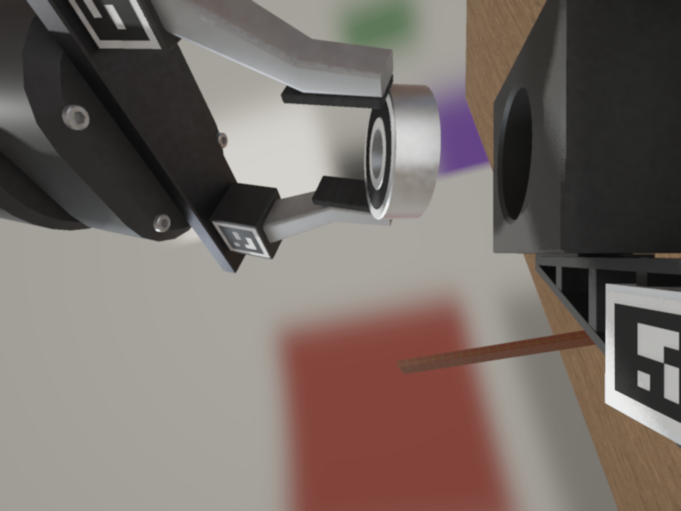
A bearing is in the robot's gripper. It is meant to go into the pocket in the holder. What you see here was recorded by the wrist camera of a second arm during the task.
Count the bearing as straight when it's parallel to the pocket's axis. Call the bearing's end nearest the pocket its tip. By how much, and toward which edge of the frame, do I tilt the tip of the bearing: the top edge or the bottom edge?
3° toward the top edge
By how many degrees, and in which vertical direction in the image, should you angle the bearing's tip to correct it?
3° up
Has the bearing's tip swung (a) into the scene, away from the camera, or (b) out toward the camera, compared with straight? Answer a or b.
a
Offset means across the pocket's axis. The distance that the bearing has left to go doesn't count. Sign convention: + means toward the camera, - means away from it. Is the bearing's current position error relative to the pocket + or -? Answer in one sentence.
The error is +.
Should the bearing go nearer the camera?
No
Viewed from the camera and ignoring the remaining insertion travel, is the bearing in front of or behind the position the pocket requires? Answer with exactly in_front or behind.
in_front
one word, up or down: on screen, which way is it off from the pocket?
up
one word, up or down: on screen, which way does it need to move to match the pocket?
down
